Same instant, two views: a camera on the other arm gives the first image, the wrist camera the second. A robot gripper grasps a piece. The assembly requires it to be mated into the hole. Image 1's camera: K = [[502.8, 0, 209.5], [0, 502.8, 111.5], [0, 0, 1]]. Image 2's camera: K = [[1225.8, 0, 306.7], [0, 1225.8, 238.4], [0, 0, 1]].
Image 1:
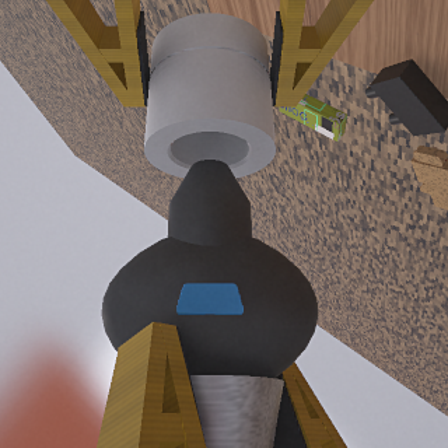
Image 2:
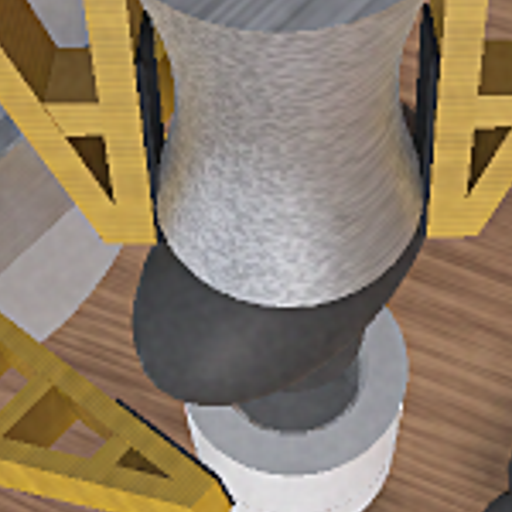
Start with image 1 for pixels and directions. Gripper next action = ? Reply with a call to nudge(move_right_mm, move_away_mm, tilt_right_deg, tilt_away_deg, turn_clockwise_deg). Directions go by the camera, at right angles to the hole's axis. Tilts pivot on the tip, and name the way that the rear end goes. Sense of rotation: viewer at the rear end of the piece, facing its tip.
nudge(0.0, 0.0, 0, 0, 0)
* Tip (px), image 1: (210, 168)
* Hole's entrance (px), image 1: (209, 153)
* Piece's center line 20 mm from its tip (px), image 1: (210, 281)
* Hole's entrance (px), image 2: (293, 364)
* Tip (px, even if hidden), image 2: (293, 353)
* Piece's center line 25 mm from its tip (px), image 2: (290, 239)
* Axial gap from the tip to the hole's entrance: 3 mm
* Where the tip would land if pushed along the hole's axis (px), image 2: (293, 364)
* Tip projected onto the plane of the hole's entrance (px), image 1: (210, 153)
